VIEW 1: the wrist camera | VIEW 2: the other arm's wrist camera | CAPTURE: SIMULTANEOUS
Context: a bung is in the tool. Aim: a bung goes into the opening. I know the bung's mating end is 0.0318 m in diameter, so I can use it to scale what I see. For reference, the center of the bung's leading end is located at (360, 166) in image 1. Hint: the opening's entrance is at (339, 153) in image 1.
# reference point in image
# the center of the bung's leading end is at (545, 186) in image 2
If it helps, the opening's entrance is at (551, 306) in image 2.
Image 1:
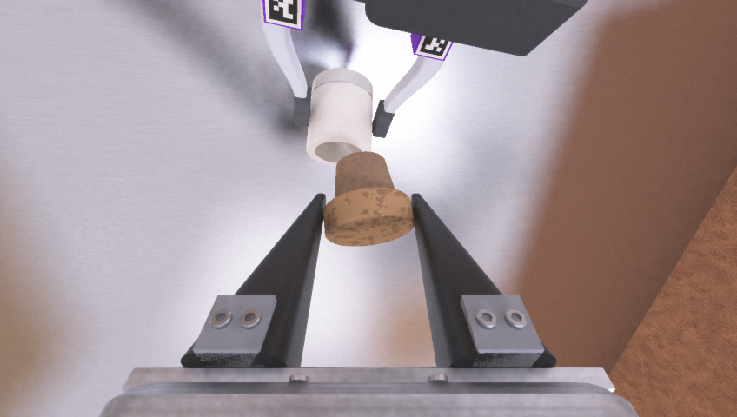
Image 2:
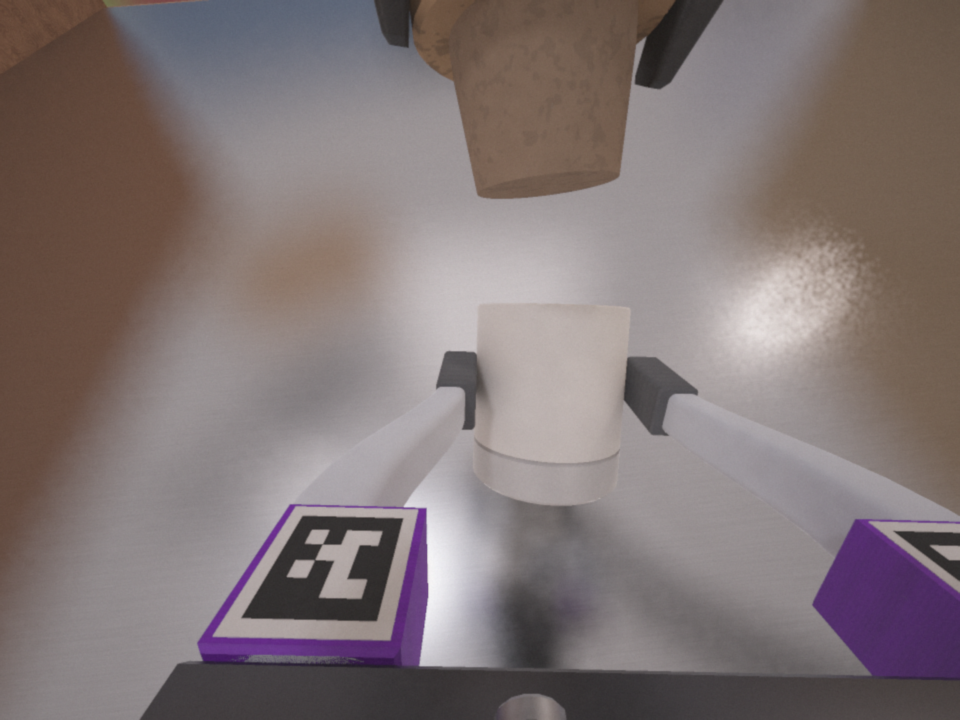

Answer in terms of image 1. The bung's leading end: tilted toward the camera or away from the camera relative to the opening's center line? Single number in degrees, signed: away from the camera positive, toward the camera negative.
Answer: +9

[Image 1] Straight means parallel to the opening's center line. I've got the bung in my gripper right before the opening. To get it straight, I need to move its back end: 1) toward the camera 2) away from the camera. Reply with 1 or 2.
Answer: 2

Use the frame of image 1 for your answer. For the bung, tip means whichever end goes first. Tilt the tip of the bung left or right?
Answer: Right

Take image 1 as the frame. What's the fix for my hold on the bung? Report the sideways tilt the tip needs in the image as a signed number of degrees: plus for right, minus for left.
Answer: 9°

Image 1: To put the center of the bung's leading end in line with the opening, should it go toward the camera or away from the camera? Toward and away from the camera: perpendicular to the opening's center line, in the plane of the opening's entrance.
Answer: Away

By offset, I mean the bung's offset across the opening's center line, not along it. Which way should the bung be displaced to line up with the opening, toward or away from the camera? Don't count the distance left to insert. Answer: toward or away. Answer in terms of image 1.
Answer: away

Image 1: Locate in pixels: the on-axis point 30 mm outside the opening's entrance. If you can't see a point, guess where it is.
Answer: (336, 196)

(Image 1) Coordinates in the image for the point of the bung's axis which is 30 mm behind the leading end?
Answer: (368, 216)

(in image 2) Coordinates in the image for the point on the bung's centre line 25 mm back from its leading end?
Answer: (539, 33)

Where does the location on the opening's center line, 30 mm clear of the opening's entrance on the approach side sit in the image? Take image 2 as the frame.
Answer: (557, 199)

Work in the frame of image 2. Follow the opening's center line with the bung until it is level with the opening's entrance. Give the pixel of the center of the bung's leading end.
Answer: (540, 300)

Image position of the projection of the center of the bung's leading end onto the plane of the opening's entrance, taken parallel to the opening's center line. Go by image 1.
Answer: (362, 130)
